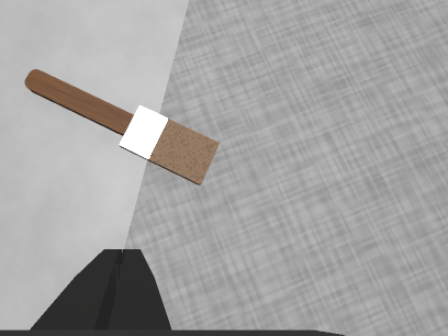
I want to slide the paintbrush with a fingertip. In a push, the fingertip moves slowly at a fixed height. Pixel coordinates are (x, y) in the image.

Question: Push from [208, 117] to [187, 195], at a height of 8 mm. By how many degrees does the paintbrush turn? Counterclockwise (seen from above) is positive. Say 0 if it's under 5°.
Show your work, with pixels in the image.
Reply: In the image, it goes mostly down.
The center of mass is at [130, 126].
The push's line passes right of the center of mass.
Pushing down, right of the center of mass, turns it clockwise.
Answer: -33
